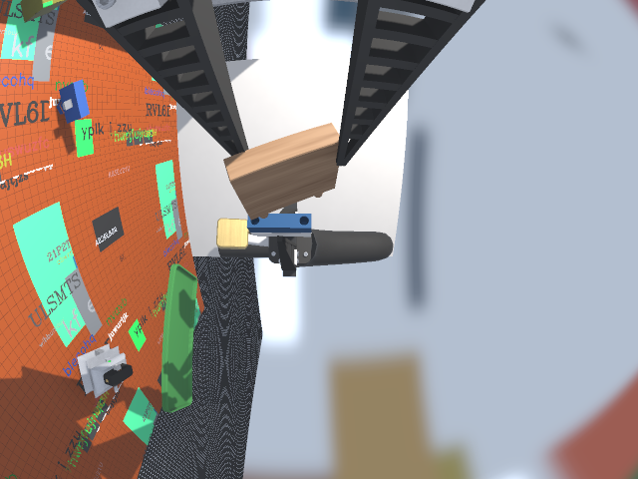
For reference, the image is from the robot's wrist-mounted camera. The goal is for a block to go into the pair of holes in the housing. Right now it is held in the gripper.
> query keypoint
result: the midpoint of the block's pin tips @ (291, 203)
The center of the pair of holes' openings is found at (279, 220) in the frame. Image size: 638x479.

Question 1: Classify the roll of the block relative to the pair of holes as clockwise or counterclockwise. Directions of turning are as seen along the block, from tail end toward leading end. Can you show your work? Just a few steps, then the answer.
Across its leading end, its midline runs from (259, 216) to (322, 192)
Matched to the pair of holes, that would run from (257, 203) to (324, 204)
So it's rolled about 23° counterclockwise
Answer: Counterclockwise

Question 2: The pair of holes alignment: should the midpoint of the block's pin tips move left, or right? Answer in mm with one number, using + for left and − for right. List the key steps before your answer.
Leading end at (291, 203), pair of holes at (279, 220)
Gap along the axis ≈ 28.3 mm
Pushed straight in, it lands at (293, 218)
Its miss has a component of 14.4 px right
Scale that way ≈ 1.39 px/mm
Offset = 14.4 / 1.39 = 10.4 mm
Answer: +10.4

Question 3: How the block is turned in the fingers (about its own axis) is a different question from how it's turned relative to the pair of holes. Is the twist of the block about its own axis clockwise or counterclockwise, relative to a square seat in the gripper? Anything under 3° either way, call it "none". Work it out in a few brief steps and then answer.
Across its leading end, its midline runs from (259, 216) to (322, 192)
Square in the fingers, that would run from (257, 204) to (324, 203)
So it's rolled about 23° counterclockwise
Answer: Counterclockwise

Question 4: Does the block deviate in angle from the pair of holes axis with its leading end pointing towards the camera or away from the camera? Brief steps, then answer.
If it were straight, the block would be seen about 23° from end-on
It's seen about 25° from end-on
Its tail end leans 25 - 23 = 2° away from the camera, so its leading end points towards the camera
Answer: Towards

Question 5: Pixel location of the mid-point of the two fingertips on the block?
(293, 161)

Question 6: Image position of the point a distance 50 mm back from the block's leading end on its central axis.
(284, 157)

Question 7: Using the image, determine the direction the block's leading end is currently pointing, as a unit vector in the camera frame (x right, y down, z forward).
[-0.03, 0.29, 0.96]

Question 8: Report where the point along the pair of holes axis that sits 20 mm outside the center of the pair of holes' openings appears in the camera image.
(275, 210)

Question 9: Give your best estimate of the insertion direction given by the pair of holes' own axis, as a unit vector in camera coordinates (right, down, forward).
[-0.04, 0.26, 0.97]

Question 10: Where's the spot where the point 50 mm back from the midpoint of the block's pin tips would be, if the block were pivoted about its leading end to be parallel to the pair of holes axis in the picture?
(284, 160)
